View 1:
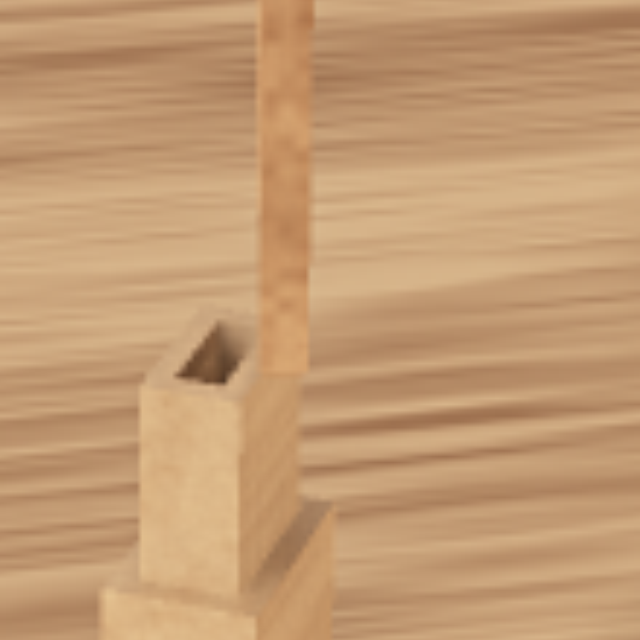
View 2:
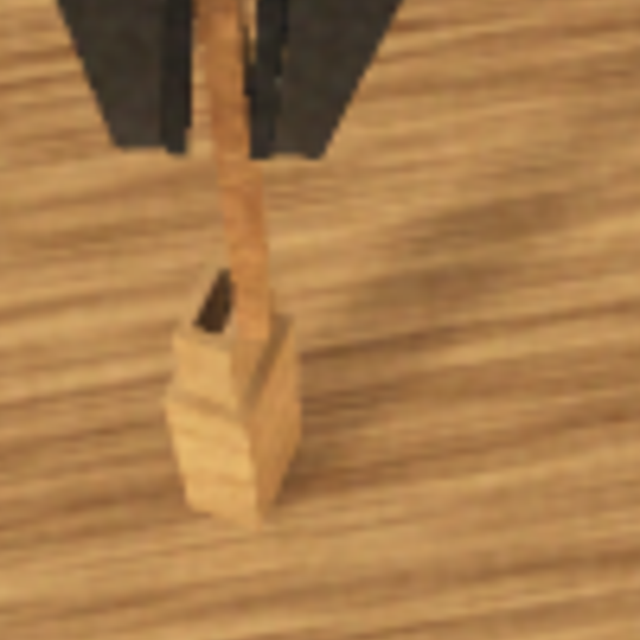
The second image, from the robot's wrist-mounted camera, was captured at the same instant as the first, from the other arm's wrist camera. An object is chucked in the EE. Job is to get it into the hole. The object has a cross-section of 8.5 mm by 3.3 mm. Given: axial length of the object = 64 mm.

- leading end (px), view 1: (282, 349)
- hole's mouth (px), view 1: (221, 353)
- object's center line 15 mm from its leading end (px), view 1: (284, 150)
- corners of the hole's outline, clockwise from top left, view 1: (218, 320), (267, 328), (223, 386), (174, 378)
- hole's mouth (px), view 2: (220, 300)
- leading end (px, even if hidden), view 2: (255, 307)
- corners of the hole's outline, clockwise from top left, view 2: (220, 266), (248, 275), (220, 336), (192, 326)
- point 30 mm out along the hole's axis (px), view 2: (199, 156)
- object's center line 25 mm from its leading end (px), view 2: (242, 190)
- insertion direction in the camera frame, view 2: [0.01, 0.51, 0.86]
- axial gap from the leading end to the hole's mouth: 1.1 mm
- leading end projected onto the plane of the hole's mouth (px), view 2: (255, 312)
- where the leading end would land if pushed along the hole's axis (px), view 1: (282, 363)
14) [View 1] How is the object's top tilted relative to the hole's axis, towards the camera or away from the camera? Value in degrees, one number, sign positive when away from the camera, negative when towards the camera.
0.0
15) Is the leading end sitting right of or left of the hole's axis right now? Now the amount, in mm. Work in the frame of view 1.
4.2 mm right
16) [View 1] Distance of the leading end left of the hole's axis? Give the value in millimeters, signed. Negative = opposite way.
-4.2
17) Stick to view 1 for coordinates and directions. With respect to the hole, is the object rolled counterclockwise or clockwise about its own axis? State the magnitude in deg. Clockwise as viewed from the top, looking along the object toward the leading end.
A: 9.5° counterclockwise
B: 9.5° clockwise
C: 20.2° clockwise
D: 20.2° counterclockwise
D
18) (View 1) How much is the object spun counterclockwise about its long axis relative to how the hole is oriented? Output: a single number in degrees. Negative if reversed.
20.2
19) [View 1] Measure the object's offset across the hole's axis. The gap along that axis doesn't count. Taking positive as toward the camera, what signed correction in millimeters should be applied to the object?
-1.5 mm
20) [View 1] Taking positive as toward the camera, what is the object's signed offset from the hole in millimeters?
+1.5 mm
